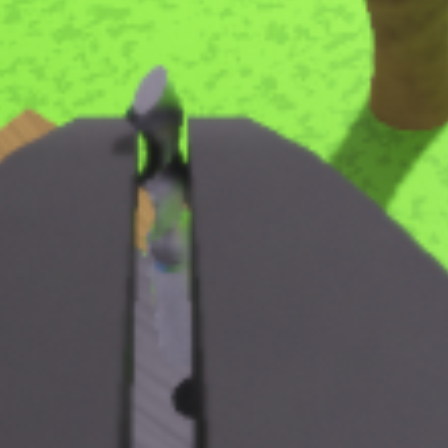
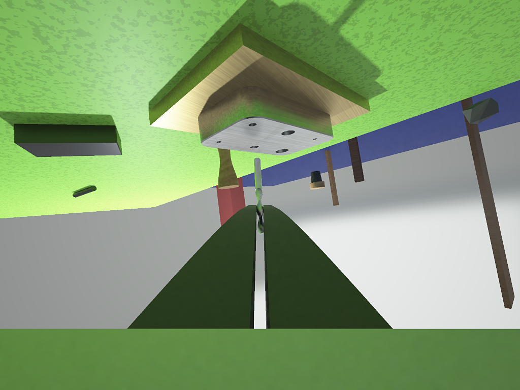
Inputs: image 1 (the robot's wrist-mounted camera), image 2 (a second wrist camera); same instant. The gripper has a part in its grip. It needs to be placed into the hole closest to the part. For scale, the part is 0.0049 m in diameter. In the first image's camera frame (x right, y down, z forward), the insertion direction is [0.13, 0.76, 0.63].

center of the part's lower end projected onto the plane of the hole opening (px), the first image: (194, 402)
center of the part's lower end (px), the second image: (256, 159)
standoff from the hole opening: 9 mm
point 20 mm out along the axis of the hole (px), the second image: (257, 173)
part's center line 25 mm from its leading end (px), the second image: (258, 189)
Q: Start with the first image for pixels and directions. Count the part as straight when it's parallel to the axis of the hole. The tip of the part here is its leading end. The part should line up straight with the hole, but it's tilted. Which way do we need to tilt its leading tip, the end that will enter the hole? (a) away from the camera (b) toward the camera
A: b
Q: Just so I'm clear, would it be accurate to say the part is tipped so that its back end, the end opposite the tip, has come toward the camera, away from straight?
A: Yes
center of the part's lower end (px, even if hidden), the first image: (183, 346)
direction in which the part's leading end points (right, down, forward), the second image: [-0.06, -0.91, 0.41]
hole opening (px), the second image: (254, 147)
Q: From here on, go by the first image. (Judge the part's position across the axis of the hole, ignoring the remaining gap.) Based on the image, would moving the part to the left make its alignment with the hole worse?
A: Yes
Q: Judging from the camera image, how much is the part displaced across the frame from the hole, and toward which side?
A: 1 mm toward the left
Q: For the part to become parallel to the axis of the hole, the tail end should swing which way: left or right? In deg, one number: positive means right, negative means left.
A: -1
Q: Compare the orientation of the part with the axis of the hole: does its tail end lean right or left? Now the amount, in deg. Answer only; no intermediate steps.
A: 1° right
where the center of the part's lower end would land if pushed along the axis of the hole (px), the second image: (255, 146)
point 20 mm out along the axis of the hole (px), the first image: (177, 272)
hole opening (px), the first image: (200, 396)
